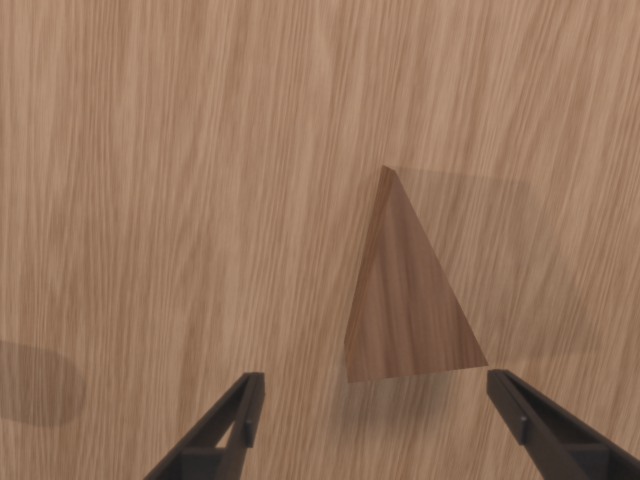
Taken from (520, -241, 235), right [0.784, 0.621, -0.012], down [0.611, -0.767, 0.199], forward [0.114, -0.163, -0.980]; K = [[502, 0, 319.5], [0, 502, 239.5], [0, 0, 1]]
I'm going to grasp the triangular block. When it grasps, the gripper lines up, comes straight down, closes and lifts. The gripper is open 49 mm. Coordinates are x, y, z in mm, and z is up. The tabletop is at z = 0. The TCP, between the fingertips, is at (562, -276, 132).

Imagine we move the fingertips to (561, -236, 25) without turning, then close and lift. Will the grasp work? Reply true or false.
true
